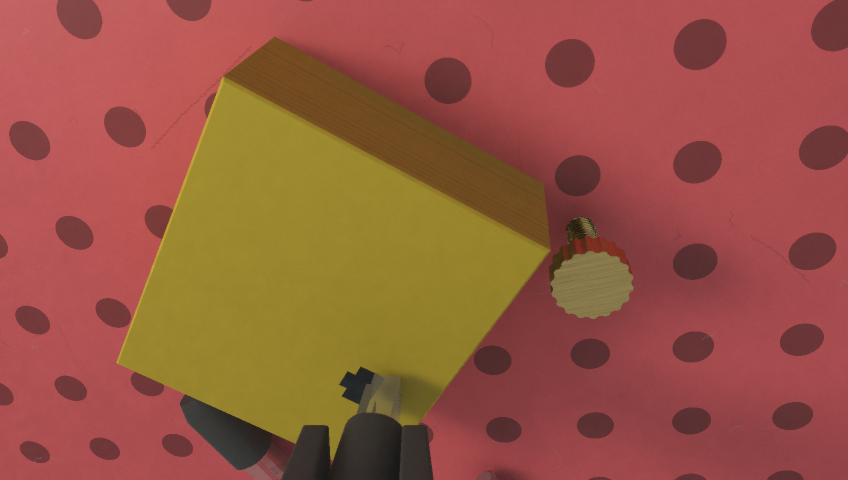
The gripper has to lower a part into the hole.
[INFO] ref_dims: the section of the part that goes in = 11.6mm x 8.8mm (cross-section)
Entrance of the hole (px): (363, 387)
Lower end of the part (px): (388, 392)
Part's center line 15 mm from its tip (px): (376, 436)
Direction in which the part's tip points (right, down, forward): [0.14, -0.48, 0.87]
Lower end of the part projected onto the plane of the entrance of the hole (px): (389, 386)
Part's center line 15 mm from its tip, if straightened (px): (378, 437)

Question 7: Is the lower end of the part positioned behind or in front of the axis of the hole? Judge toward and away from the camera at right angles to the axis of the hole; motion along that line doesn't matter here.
In front

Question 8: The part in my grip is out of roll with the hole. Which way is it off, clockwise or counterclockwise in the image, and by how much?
Counterclockwise, by 28.6°.

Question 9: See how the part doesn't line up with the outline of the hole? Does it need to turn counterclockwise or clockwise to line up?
clockwise

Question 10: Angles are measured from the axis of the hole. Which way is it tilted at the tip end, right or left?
right

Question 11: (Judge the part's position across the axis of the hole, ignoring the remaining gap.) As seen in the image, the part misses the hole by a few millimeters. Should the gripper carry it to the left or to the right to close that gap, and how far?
To the left, 7 mm

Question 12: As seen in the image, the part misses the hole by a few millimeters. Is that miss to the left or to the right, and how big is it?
To the right, 7 mm
